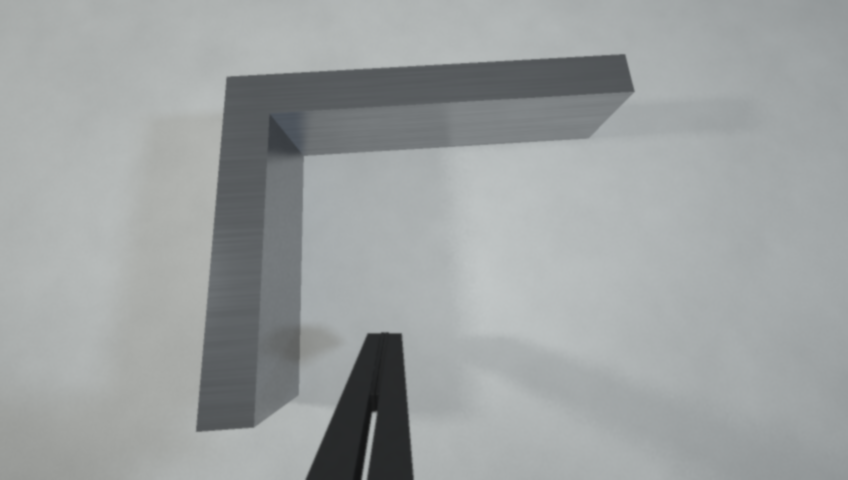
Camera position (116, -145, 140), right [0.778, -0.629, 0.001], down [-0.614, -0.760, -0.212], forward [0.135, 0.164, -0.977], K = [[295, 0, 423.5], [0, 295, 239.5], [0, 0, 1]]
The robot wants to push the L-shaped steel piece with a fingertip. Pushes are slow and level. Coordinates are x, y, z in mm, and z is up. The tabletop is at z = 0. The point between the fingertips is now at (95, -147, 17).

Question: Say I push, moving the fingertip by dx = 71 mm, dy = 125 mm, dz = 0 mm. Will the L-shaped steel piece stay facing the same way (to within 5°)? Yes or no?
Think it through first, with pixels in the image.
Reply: The push goes from (385, 340) to (347, 40).
In the image, it goes mostly up.
The center of mass is at (366, 167).
The push's line passes through the center of mass.
Pushing up, through the center of mass, slides it with almost no turn.
Answer: Yes

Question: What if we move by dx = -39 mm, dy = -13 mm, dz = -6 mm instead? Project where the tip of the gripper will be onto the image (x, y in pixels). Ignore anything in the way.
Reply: (329, 432)
